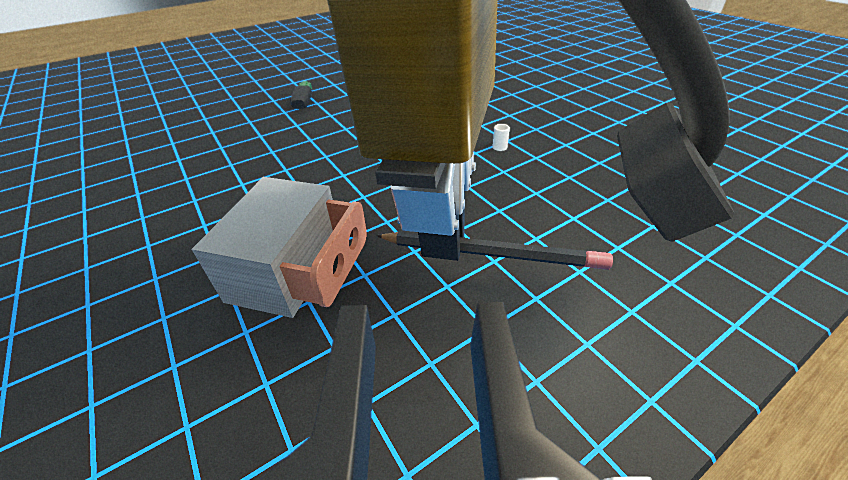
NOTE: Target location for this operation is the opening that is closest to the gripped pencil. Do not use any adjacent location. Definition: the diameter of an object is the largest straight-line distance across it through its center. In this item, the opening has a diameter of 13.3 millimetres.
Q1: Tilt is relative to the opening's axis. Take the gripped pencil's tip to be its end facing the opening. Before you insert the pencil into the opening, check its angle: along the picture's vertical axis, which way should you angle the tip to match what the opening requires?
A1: Up
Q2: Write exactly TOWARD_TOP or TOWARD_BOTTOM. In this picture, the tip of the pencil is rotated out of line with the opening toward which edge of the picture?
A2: TOWARD_BOTTOM
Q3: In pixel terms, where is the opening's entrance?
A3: (353, 238)
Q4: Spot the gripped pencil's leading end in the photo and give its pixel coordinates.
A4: (376, 235)
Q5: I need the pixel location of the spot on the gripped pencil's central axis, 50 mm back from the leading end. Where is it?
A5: (463, 245)
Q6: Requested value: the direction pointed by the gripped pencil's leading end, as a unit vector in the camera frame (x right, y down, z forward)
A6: [-0.97, -0.11, 0.24]
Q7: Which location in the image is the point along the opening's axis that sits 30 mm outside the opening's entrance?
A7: (404, 247)
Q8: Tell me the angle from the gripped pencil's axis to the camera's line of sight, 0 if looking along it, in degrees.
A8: 69.6°
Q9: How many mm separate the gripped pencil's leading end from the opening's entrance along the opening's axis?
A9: 12.4 mm
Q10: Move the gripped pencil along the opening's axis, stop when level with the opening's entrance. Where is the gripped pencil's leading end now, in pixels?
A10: (356, 232)
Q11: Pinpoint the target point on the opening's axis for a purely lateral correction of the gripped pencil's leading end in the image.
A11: (374, 242)
